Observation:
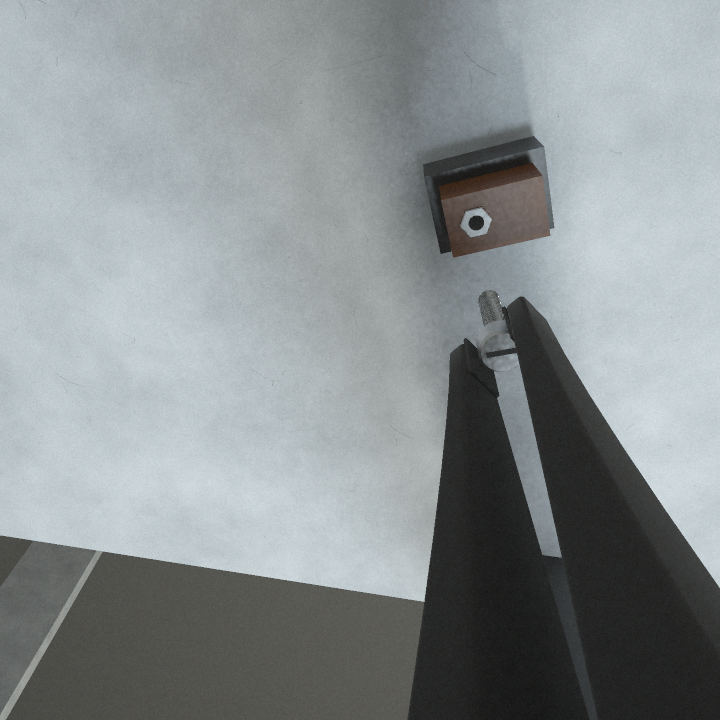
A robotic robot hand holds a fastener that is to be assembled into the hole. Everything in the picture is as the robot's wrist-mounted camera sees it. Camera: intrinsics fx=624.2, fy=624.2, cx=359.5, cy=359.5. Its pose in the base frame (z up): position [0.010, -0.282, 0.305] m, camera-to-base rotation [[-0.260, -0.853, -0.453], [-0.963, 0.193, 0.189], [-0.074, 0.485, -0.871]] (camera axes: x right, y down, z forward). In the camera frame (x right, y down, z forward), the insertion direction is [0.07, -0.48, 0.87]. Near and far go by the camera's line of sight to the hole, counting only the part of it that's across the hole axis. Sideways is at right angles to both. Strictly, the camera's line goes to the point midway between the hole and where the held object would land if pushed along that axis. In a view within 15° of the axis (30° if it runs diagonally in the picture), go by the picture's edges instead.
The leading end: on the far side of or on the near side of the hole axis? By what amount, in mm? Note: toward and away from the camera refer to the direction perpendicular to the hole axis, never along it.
near side, 6.1 mm

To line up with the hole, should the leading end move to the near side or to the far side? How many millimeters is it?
far side, 6.1 mm

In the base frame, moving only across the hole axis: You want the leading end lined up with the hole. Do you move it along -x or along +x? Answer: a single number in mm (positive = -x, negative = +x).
5.8

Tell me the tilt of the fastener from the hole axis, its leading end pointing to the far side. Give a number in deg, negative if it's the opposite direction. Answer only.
0.0

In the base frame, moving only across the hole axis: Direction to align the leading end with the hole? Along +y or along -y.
-y

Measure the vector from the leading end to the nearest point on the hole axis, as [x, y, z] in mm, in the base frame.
[-5.8, -3.4, 0.0]

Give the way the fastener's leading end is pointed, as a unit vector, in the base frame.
[0.00, 0.00, -1.00]

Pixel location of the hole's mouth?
[476, 223]

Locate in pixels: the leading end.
[488, 298]

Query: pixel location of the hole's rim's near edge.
[474, 215]

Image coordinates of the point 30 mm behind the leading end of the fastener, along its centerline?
[501, 348]

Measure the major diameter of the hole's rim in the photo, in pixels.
16 px

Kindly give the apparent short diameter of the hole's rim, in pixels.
15 px

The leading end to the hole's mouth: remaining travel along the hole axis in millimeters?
89.1 mm

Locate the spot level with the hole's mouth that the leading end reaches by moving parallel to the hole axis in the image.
[465, 211]

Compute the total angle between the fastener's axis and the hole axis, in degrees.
0.0 degrees
